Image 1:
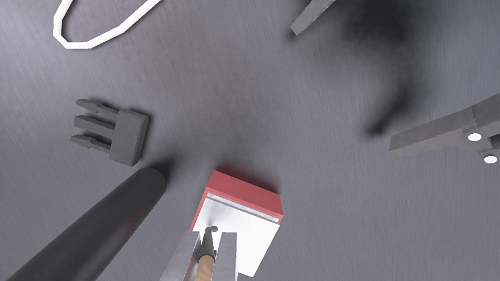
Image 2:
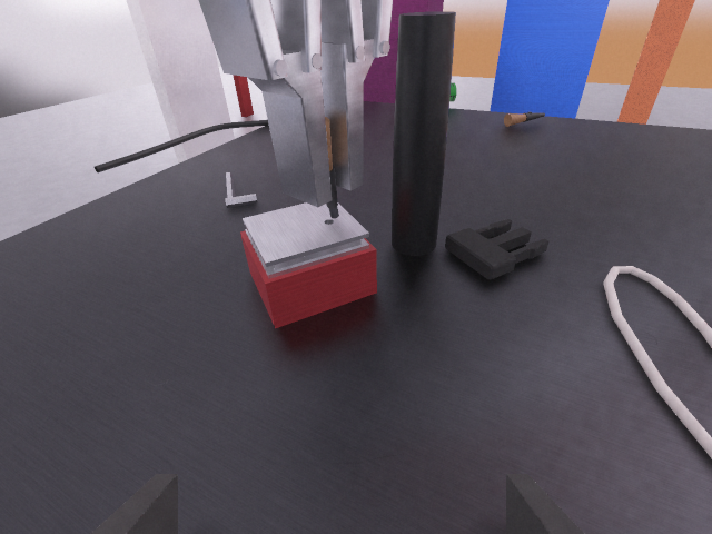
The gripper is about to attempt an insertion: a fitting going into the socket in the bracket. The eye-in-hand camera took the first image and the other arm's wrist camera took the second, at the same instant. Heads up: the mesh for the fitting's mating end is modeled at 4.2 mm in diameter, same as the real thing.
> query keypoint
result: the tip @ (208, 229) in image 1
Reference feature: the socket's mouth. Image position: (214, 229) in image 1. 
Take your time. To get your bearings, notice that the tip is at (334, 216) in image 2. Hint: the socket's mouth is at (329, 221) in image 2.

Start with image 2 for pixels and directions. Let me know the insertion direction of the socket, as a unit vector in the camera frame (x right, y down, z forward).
[0.04, 0.81, 0.59]

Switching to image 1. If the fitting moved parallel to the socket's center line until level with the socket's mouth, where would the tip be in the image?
(208, 227)

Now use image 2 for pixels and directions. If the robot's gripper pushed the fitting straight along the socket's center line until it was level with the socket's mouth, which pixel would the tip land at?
(335, 219)

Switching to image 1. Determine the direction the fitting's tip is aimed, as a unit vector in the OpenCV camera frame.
[-0.14, -0.27, 0.95]

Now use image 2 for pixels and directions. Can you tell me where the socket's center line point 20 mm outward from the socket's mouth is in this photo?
(325, 183)

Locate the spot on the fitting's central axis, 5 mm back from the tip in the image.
(333, 207)

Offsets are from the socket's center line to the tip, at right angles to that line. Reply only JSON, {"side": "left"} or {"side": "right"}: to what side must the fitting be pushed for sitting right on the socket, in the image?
{"side": "left"}

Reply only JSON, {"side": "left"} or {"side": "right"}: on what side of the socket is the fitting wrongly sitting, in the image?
{"side": "right"}

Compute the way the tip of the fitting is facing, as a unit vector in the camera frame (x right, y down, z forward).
[0.15, 0.72, 0.68]

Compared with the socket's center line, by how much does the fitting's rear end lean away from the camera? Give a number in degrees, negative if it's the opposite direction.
-7.0

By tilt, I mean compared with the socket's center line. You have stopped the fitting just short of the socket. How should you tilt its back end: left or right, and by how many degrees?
Right, 6.8°

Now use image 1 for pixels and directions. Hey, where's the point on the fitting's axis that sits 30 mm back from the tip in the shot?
(206, 268)

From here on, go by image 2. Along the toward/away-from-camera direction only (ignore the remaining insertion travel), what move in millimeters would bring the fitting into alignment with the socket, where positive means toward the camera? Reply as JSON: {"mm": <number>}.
{"mm": 1.6}

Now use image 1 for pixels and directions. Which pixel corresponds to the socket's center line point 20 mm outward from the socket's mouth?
(207, 252)

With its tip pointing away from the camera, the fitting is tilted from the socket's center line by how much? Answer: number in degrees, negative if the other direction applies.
3.2

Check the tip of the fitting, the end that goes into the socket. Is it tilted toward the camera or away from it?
Away from it

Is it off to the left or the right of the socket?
left
